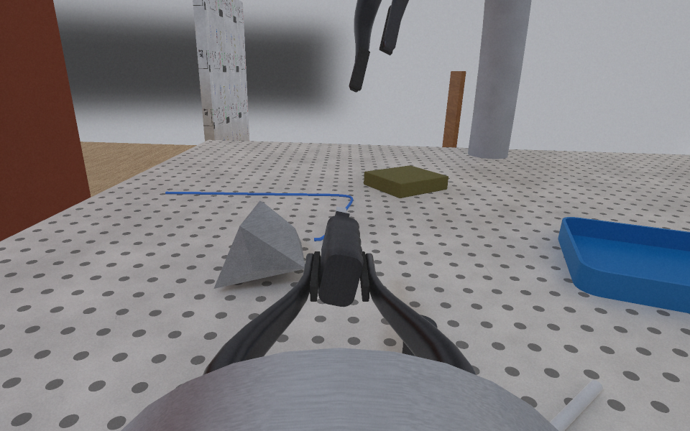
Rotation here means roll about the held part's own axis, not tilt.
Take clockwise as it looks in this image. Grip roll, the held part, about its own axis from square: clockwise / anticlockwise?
clockwise
